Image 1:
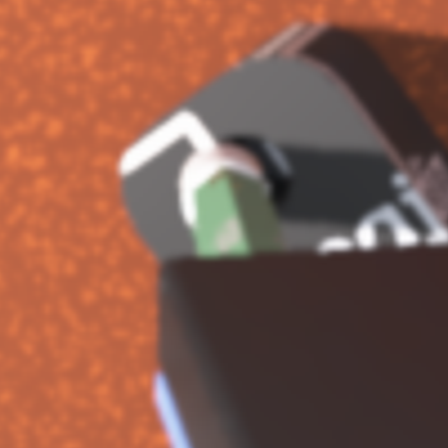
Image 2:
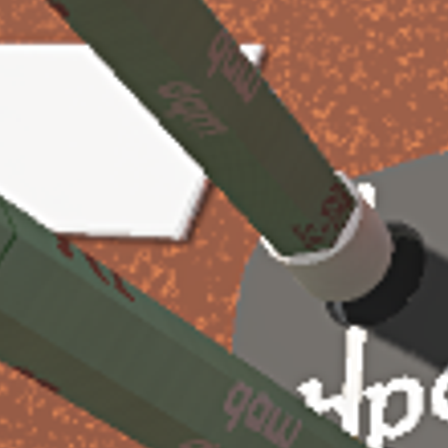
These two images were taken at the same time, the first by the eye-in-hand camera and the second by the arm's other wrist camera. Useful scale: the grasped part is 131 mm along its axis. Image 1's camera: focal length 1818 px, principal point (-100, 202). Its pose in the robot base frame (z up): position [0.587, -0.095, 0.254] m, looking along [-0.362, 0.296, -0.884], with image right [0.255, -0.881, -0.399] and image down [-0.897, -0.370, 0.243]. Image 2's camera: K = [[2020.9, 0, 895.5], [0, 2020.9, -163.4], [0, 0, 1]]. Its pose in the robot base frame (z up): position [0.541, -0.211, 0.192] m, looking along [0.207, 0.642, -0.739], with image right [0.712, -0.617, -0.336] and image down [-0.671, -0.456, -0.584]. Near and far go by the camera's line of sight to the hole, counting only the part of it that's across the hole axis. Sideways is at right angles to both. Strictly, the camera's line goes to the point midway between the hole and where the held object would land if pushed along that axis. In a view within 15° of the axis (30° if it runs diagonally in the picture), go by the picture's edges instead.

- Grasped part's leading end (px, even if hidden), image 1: (221, 182)
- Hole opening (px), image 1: (245, 178)
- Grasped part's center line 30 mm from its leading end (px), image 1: (236, 235)
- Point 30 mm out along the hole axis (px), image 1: (185, 239)
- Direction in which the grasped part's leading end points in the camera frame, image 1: [0.12, -0.21, 0.97]
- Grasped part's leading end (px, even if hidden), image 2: (346, 258)
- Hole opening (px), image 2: (375, 274)
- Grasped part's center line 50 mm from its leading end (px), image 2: (169, 46)
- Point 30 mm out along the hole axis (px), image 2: (205, 138)
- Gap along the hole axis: 2.2 mm
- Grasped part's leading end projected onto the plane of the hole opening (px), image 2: (358, 267)
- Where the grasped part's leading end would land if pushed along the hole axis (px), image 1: (226, 178)
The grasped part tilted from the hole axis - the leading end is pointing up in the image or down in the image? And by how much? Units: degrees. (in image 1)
Down, 3 degrees
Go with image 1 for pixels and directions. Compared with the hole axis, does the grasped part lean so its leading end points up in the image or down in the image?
Down
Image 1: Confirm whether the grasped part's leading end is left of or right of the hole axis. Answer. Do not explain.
Left
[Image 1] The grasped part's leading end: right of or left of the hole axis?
Left
